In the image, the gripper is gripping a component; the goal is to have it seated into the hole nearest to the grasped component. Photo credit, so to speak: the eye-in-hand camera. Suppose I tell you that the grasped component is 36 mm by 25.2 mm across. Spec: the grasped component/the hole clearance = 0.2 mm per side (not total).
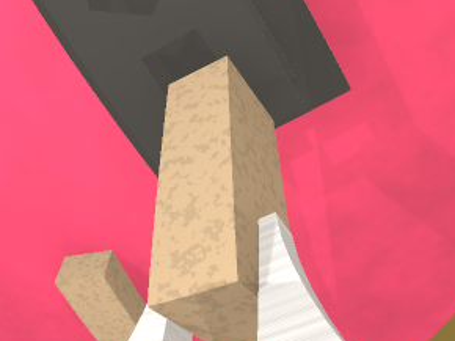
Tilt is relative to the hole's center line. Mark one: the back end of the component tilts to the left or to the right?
right
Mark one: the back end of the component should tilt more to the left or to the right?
left
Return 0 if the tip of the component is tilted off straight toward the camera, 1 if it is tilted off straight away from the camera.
0
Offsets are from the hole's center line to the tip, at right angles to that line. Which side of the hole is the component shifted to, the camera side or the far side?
The far side, 3.6 mm.
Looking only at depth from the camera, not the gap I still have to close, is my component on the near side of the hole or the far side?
It's on the far side.
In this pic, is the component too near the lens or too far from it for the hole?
Too far
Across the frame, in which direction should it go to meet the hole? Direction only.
left
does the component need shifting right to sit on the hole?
no
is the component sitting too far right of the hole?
yes
